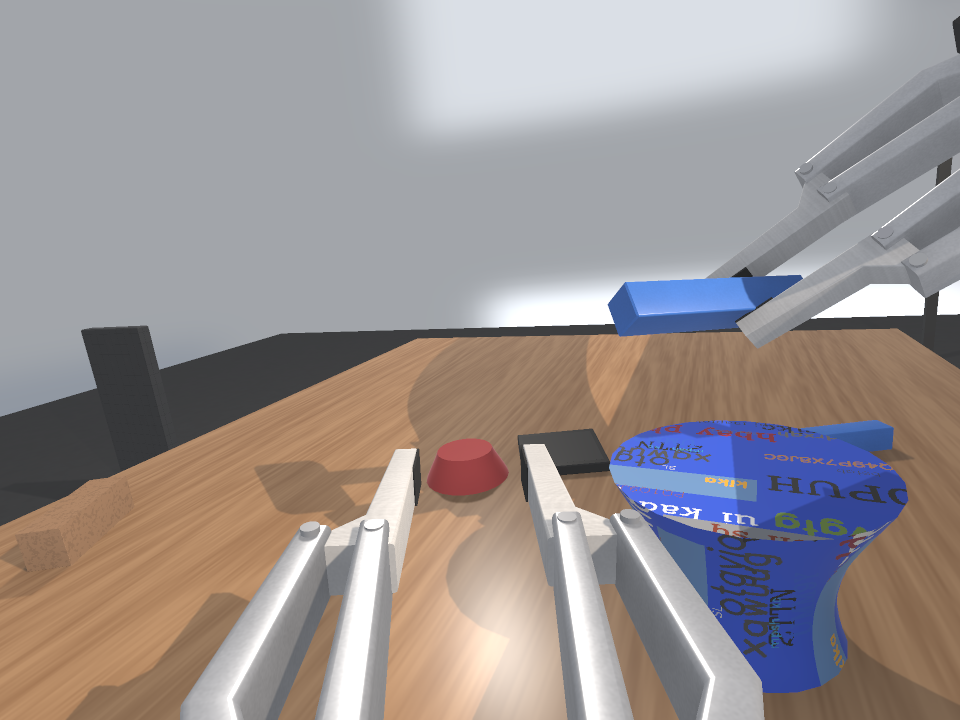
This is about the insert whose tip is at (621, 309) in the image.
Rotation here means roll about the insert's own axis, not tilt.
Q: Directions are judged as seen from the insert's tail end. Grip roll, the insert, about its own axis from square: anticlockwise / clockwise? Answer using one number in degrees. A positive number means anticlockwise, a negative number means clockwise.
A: 16

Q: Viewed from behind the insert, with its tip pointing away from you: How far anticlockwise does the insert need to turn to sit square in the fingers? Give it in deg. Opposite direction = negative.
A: -16
